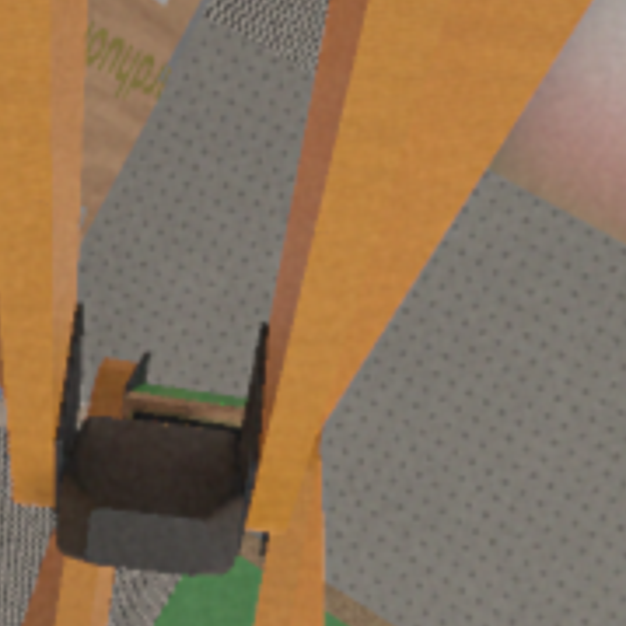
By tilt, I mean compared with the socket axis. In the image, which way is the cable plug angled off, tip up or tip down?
Tip up

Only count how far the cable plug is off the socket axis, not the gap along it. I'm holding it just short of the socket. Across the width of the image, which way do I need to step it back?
To the right.

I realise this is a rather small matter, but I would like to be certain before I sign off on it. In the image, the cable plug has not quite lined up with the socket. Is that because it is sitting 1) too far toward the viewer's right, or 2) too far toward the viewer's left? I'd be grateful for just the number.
2

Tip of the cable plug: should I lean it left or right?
Right.

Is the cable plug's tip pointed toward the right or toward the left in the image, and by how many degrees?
Toward the left, 4°
